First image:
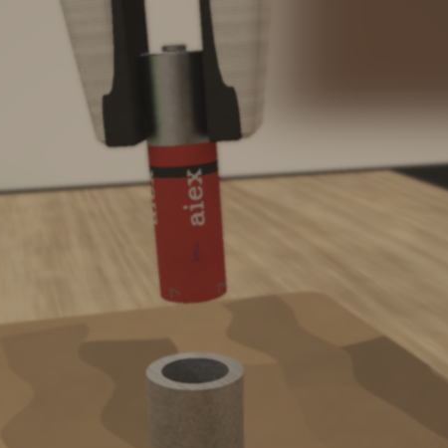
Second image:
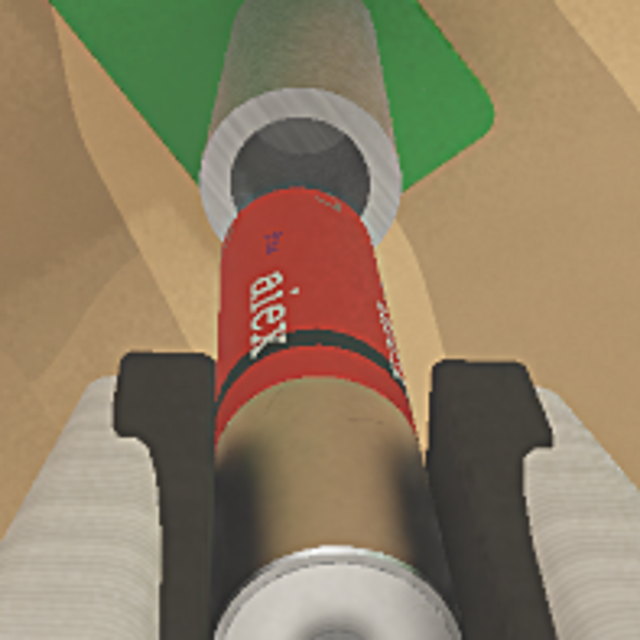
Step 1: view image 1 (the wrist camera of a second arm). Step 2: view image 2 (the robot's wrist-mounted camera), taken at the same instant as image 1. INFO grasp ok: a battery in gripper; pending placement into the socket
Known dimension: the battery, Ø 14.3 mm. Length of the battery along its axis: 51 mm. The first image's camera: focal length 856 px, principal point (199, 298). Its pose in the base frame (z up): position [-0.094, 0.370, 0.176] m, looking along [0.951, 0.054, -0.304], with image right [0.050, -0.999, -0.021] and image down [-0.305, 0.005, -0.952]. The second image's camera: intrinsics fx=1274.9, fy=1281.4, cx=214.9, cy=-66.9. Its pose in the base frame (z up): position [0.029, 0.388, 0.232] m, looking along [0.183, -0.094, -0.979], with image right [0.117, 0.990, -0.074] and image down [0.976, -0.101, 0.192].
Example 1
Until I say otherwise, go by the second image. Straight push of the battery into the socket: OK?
Not yet. Swing the battery's back end 3 deg to the left, pivoting on its tip. Then guide it straight in.

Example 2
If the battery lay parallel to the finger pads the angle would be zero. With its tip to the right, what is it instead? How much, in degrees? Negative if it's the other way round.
0
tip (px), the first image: (193, 294)
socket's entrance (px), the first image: (195, 370)
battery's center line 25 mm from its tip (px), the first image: (184, 177)
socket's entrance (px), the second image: (299, 184)
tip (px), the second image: (297, 259)
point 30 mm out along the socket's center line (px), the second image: (296, 323)
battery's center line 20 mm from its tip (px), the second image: (308, 374)
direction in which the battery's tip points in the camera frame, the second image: [0.02, -0.19, 0.98]
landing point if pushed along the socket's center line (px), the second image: (298, 186)
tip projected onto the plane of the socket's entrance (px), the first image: (195, 369)

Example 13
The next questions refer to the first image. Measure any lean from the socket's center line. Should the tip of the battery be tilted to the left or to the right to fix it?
The tip should be tilted to the left.

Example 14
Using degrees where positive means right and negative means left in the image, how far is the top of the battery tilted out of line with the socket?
-3°
